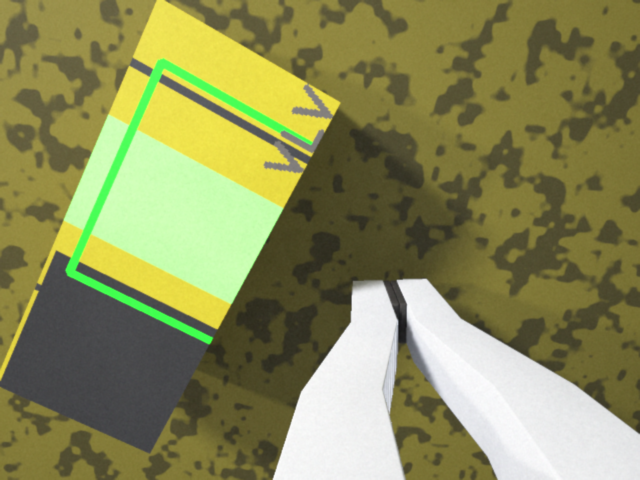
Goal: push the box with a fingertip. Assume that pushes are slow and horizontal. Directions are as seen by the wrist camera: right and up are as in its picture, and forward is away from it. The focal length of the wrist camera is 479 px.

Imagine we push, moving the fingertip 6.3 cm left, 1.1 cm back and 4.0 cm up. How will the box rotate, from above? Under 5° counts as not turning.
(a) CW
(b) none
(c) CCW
c

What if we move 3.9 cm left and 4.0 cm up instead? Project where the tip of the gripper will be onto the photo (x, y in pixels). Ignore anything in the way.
(246, 152)

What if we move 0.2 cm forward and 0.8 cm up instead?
(388, 266)

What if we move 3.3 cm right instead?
(510, 298)

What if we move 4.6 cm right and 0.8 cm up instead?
(556, 267)
